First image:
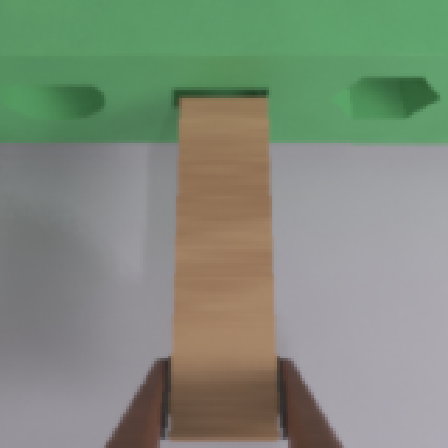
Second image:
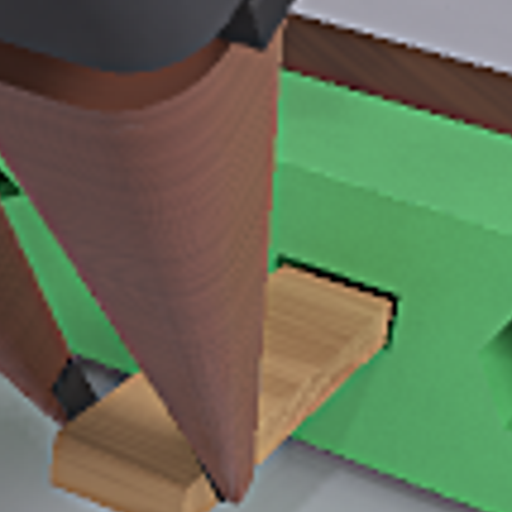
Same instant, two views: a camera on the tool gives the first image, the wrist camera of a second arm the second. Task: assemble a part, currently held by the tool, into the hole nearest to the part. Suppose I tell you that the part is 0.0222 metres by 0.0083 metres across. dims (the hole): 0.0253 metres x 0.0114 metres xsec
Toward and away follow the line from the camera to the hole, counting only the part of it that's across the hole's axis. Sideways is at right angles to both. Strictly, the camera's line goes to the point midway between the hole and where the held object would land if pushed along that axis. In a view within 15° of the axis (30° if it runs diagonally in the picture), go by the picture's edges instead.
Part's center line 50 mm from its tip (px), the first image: (223, 315)
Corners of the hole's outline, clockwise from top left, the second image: (276, 253), (399, 295), (389, 351), (268, 308)
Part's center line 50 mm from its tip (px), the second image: (197, 417)
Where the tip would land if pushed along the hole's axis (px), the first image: (224, 96)

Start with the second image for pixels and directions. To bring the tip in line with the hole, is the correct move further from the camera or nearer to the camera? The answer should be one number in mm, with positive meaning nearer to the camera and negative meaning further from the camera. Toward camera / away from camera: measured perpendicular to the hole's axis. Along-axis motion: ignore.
-1.5
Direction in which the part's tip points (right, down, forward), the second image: [0.40, -0.18, 0.90]
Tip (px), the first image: (223, 105)

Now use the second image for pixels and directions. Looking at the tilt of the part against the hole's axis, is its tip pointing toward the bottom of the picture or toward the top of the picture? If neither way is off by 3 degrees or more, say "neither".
neither
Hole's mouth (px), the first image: (219, 98)

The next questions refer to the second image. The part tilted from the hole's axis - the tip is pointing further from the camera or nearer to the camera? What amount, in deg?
0 degrees
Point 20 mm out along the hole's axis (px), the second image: (283, 342)
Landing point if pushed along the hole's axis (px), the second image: (339, 299)
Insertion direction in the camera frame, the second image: [0.40, -0.18, 0.90]
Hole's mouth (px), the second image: (332, 302)
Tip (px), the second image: (333, 303)
